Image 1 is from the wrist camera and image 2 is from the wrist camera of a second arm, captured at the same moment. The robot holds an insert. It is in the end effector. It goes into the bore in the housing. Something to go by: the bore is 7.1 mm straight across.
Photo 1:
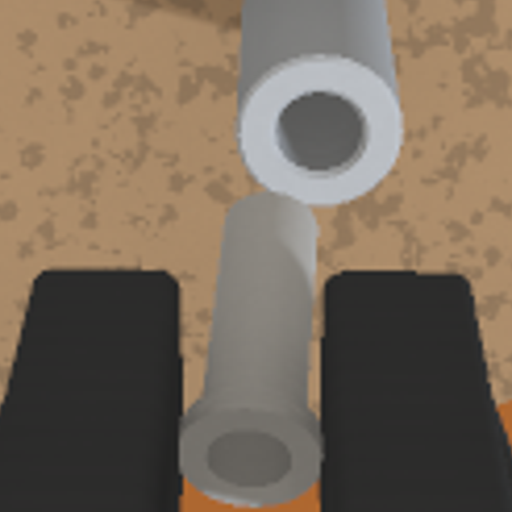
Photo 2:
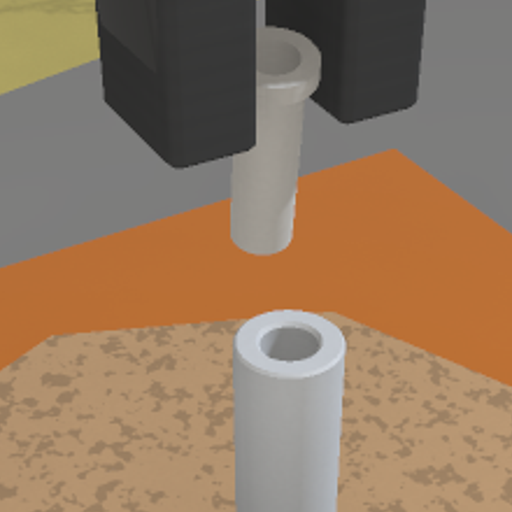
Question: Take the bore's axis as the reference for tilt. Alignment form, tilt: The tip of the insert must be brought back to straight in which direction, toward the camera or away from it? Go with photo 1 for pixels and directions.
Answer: The tip must be brought back 11.6° away from the camera.

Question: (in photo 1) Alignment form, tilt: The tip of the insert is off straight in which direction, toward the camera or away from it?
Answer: The tip is off straight by 11.6° toward the camera.

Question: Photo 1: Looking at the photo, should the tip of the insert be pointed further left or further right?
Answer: It should be pointed further left.

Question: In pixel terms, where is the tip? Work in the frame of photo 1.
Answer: (270, 228)

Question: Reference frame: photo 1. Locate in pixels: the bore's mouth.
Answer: (319, 134)

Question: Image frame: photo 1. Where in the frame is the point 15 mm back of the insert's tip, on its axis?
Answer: (257, 374)

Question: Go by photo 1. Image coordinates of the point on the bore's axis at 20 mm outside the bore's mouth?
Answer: (324, 256)

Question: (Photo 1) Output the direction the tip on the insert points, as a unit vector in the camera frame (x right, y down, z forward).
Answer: [0.08, -0.68, 0.73]

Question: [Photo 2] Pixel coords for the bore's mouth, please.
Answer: (289, 340)

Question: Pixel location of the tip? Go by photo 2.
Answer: (261, 232)

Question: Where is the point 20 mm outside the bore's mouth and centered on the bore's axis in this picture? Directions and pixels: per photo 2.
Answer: (291, 191)

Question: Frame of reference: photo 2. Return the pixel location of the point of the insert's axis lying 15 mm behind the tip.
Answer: (268, 121)

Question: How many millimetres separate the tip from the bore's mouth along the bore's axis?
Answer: 16.0 mm

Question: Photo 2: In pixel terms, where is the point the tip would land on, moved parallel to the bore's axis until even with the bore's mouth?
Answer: (261, 350)

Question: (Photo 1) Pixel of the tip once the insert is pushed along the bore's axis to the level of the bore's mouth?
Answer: (271, 134)

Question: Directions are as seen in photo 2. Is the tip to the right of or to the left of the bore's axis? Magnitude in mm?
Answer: 3.4 mm left

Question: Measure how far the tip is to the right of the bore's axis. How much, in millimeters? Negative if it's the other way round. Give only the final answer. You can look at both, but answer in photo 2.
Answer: -3.4

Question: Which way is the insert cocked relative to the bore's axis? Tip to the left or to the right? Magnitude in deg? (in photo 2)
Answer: 3.1° left

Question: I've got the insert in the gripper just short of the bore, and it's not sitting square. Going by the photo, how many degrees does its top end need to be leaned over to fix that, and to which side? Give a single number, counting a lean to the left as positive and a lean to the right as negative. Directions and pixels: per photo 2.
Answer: 3.1°
